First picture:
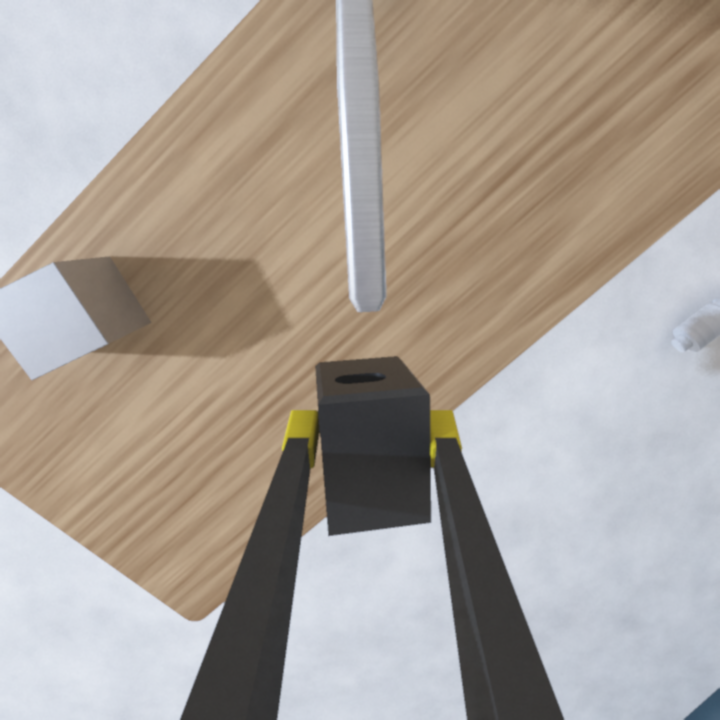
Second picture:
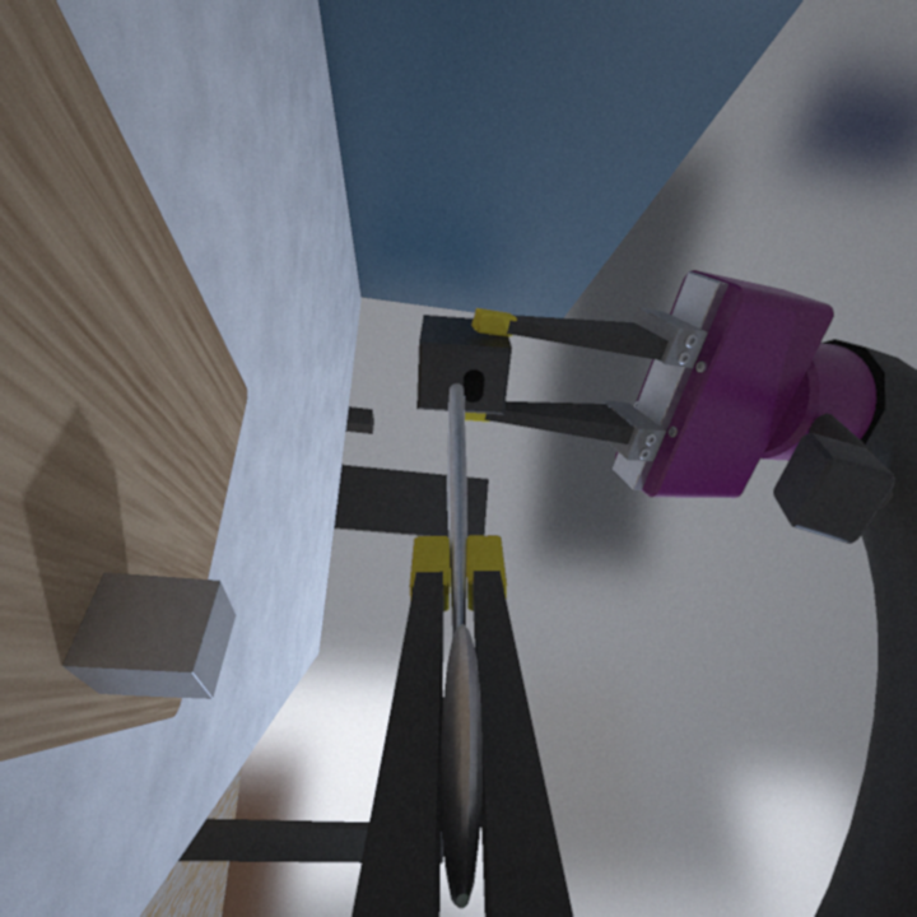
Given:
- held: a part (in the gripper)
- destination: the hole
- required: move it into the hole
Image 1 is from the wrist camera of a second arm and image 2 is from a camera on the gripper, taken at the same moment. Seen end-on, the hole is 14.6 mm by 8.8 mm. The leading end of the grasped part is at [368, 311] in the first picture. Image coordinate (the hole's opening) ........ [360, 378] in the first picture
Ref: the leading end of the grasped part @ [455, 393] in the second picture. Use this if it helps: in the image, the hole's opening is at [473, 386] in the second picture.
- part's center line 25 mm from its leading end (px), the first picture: [364, 221]
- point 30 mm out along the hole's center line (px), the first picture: [354, 270]
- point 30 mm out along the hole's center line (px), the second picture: [476, 419]
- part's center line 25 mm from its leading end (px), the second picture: [456, 423]
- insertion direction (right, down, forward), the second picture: [-0.03, -0.50, 0.87]
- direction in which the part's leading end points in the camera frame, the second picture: [-0.03, -0.50, 0.87]
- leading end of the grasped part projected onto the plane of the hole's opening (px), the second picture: [455, 375]
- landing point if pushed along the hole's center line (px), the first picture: [371, 369]
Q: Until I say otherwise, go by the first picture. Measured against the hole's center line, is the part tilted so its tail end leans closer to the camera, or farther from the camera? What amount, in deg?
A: 0°
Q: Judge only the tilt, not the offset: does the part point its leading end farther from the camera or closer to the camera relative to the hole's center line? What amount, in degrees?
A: 0°
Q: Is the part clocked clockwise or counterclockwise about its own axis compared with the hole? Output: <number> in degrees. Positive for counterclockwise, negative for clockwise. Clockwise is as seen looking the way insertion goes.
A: -1
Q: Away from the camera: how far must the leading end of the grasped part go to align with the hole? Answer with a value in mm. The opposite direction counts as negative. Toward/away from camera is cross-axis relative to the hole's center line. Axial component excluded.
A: -7.9
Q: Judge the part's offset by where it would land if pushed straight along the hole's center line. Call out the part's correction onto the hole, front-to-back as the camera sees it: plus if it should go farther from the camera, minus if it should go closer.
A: -7.9 mm
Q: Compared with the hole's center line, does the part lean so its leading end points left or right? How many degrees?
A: 0°
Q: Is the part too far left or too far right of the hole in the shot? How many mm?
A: Right, 3.3 mm
